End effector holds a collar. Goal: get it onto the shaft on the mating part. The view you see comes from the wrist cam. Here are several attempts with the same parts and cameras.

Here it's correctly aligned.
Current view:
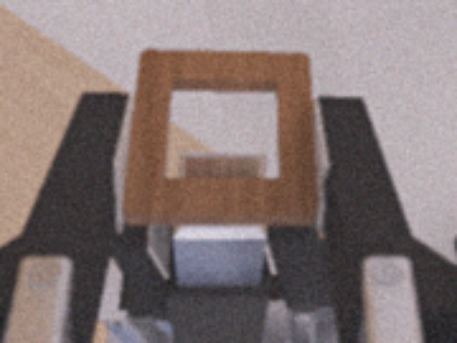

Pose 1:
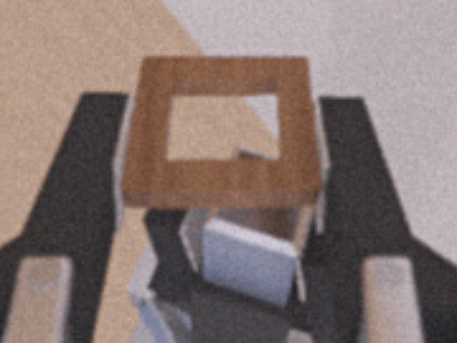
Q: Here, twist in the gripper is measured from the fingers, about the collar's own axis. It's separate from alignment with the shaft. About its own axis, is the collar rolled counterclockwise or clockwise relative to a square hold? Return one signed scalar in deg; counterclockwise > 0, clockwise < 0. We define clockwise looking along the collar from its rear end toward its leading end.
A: 0
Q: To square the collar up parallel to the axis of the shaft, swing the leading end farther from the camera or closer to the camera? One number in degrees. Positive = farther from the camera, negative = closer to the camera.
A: 13
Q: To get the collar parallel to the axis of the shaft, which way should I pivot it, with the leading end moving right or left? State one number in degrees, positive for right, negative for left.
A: -3
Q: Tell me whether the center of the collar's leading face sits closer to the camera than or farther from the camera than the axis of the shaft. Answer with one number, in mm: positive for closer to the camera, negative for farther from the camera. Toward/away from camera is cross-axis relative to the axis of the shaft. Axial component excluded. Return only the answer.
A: -3.8
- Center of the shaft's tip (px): [265, 194]
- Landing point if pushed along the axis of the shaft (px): [222, 174]

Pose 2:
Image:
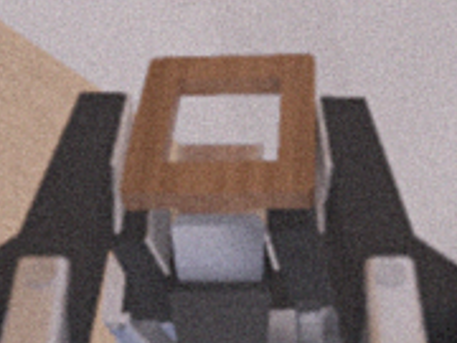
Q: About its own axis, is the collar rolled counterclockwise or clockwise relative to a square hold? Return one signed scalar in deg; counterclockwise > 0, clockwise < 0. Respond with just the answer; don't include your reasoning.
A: -4
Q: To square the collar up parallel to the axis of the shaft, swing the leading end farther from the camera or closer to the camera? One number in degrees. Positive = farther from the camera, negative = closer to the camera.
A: 11
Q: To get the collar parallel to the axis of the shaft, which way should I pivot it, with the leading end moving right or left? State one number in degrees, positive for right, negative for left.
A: -6
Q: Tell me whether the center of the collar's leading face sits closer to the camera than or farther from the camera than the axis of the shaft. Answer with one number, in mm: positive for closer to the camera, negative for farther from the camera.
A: 2.2
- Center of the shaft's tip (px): [219, 178]
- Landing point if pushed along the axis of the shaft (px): [227, 187]

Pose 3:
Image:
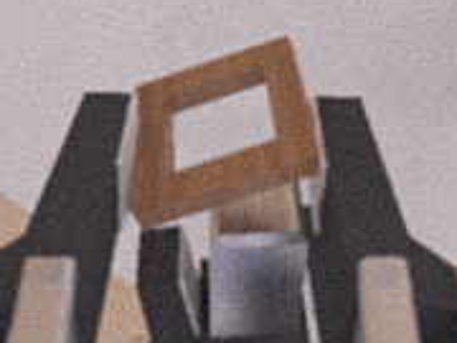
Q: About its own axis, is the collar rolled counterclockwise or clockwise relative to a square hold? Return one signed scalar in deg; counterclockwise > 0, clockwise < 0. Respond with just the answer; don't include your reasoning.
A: 6
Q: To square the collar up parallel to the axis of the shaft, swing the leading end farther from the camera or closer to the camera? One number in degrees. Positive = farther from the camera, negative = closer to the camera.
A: -1
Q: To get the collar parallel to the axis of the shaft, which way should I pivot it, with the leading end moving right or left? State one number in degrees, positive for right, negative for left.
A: -20
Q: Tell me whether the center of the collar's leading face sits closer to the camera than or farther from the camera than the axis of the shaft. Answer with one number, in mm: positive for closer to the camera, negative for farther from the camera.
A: 1.4
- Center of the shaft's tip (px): [256, 201]
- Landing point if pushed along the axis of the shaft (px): [224, 206]

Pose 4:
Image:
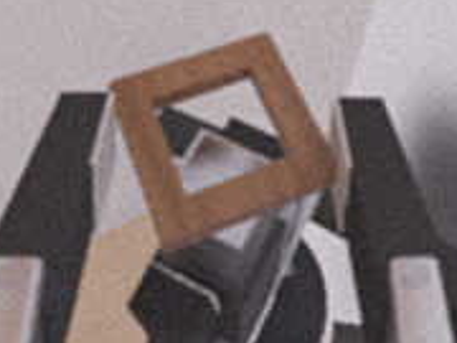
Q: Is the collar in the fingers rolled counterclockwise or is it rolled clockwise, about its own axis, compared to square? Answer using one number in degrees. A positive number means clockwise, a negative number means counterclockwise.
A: -23
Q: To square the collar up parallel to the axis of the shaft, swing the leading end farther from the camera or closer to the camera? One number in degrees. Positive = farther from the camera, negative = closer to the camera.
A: 0
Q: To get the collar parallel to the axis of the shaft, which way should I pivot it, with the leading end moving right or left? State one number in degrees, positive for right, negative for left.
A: 0
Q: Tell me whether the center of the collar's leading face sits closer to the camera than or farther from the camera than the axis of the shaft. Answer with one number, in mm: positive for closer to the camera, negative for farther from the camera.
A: -3.0
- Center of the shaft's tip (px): [220, 182]
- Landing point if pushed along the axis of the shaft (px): [219, 168]

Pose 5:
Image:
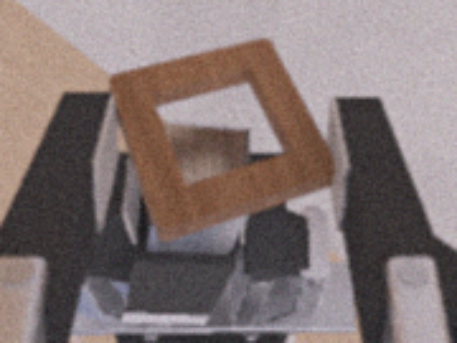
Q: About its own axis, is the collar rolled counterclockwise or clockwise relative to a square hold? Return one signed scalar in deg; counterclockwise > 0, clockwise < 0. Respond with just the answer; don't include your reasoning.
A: 22
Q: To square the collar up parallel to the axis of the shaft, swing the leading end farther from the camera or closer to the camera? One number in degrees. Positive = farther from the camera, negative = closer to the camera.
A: 8
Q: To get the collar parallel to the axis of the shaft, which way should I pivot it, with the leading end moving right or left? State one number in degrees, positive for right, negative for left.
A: -7
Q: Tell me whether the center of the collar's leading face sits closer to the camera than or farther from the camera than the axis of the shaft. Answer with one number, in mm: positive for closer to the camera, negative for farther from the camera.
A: 2.6
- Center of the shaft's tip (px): [206, 162]
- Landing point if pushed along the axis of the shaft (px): [206, 174]

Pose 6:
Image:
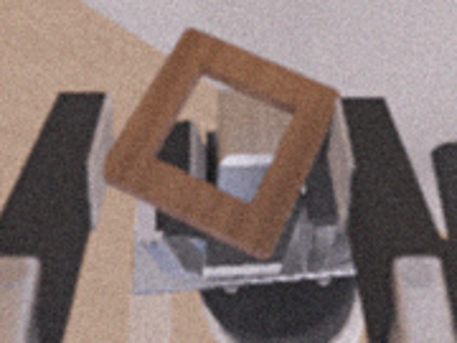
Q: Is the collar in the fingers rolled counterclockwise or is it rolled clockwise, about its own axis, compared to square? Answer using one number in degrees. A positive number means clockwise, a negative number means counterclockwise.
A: 25
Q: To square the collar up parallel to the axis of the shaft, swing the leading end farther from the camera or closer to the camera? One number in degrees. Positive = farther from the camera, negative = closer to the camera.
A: 0
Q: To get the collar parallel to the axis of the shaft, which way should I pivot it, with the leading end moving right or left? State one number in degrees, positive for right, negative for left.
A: -2
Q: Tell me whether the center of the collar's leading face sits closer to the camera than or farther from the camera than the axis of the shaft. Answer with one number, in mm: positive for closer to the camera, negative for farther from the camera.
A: 17.1
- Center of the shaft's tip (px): [261, 121]
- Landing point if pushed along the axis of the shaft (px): [220, 186]

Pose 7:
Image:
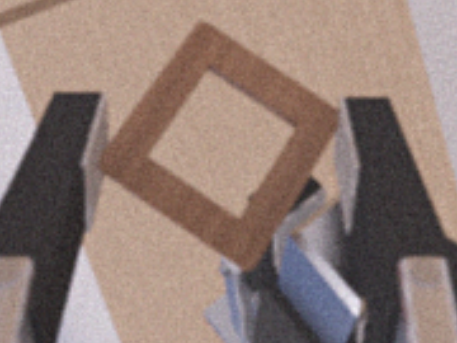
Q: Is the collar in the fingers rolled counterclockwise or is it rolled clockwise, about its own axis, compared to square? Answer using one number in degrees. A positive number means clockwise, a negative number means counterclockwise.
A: 32
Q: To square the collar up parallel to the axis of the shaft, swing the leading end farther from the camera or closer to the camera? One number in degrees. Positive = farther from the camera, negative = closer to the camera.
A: -17
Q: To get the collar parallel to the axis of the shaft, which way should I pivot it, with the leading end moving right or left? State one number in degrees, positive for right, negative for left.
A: 8
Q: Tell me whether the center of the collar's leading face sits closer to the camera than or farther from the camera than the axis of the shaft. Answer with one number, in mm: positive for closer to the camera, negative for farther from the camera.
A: -9.5
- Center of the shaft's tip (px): [360, 238]
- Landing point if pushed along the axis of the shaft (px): [221, 162]
